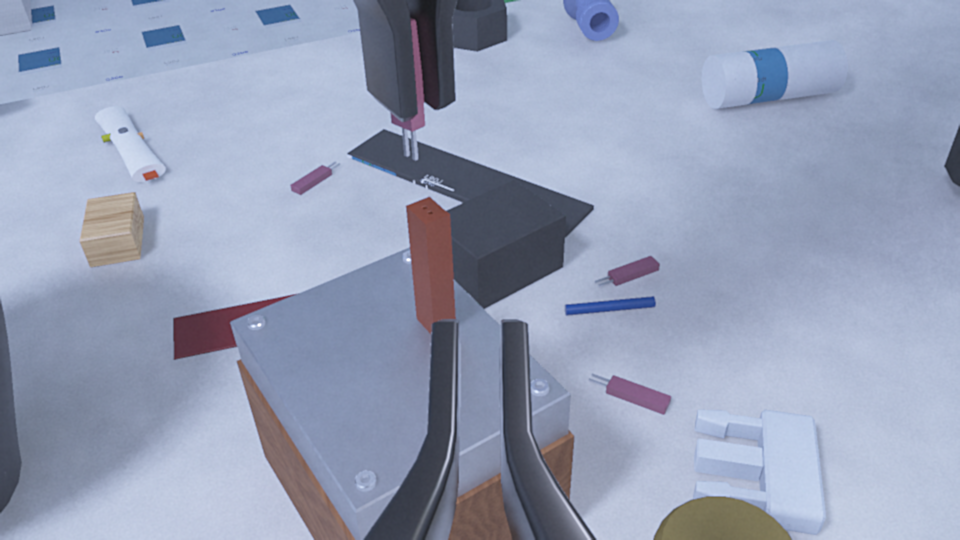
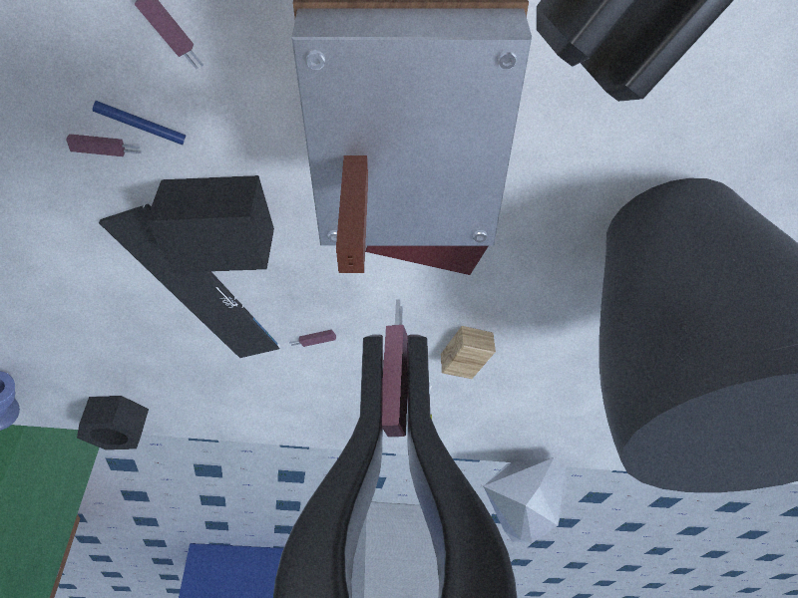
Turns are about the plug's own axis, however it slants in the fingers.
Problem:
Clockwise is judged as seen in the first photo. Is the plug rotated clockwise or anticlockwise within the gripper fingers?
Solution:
anticlockwise

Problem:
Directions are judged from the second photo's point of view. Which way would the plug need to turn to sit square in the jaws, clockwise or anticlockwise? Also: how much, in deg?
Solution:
clockwise, 12.3°

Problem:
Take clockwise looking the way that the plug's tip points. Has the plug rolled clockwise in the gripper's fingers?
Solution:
no
